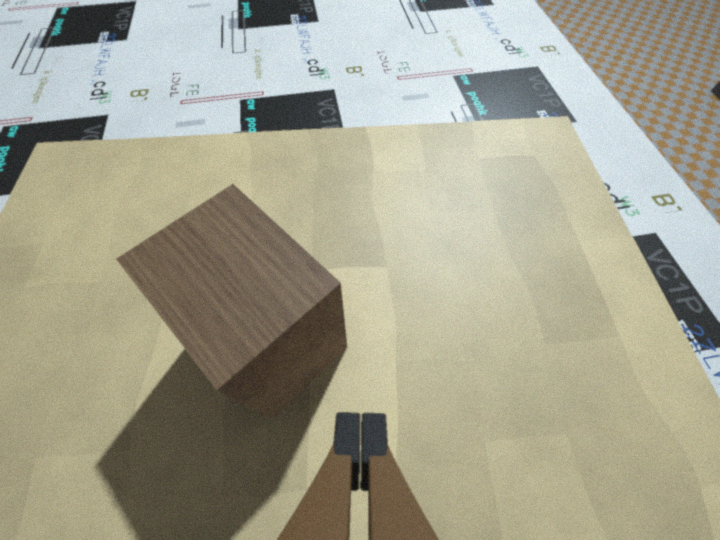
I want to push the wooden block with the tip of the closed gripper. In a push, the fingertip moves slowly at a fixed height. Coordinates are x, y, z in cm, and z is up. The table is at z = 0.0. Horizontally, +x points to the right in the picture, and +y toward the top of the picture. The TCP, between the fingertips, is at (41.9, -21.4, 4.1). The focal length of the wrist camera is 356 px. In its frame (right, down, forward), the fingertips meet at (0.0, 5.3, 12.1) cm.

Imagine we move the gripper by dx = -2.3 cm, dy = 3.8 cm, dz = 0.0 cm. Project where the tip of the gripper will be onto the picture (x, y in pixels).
(301, 322)

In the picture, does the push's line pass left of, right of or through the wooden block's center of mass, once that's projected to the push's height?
Right of it

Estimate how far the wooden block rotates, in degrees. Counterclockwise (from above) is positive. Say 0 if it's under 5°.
10

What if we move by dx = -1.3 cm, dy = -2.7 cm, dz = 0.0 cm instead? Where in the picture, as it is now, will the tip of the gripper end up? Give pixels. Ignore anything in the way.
(318, 521)
